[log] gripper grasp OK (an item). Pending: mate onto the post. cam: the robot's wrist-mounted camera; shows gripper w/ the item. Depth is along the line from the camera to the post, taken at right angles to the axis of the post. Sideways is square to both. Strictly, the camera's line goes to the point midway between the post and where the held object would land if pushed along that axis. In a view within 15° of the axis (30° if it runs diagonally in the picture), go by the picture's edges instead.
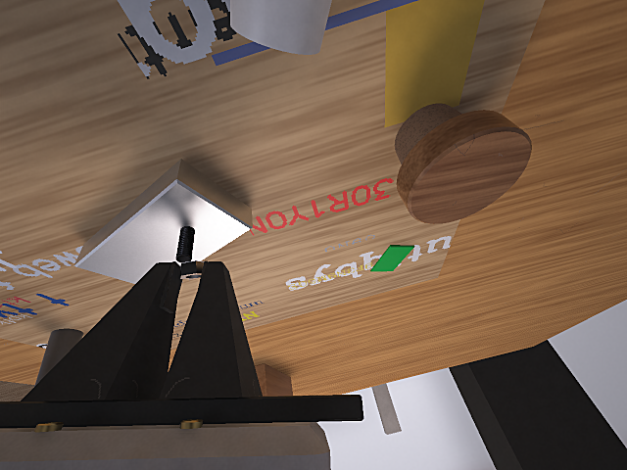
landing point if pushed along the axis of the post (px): (194, 258)
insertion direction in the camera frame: [-0.19, -0.77, 0.61]
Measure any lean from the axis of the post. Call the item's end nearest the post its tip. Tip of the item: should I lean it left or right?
Right.
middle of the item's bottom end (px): (194, 264)
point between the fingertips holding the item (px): (194, 265)
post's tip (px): (183, 259)
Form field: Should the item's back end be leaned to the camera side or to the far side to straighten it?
The back end should be leaned 19° to the camera side.
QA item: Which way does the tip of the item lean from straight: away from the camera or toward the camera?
The tip leans 19° toward the camera.
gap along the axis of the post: 3 mm
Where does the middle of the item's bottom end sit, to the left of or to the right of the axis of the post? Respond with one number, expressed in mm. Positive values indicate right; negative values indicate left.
4
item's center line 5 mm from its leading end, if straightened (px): (193, 274)
